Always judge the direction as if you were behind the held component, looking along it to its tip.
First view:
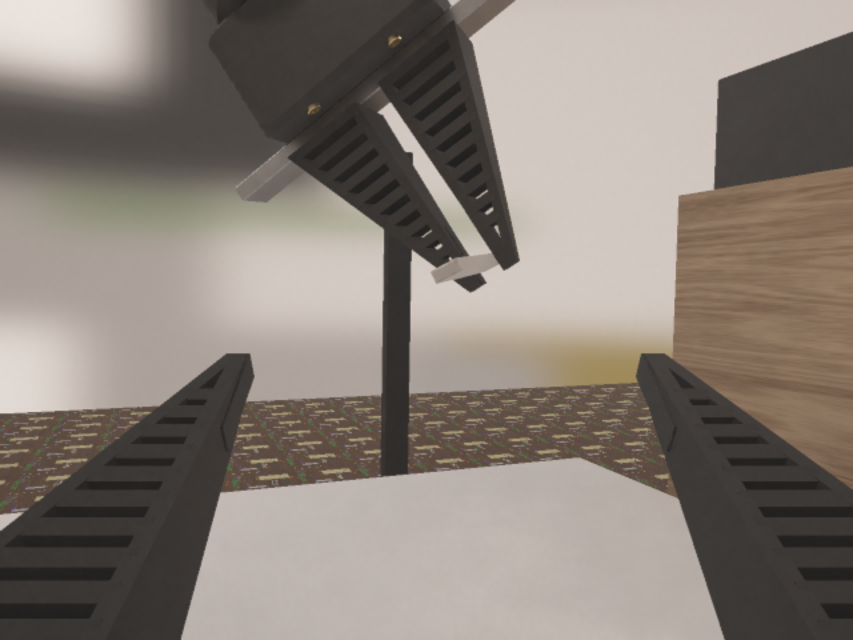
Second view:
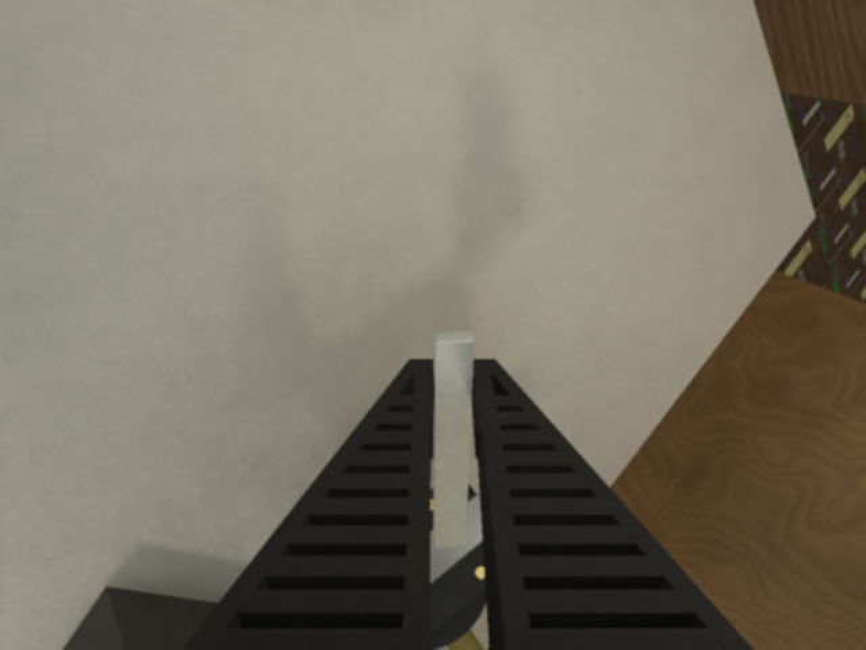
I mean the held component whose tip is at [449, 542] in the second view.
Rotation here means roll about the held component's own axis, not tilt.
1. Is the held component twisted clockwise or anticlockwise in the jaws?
Anticlockwise
